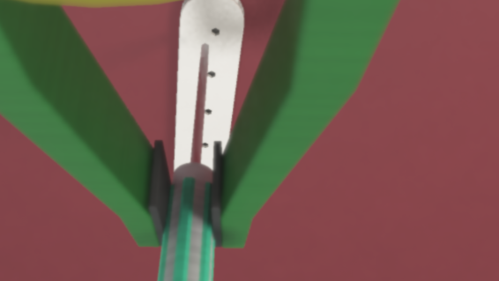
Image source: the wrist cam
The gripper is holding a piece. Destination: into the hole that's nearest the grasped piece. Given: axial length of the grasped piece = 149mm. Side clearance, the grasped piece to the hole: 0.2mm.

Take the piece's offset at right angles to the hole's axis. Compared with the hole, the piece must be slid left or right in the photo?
Right

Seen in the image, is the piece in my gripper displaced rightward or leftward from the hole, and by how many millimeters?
Leftward, 3.8 mm
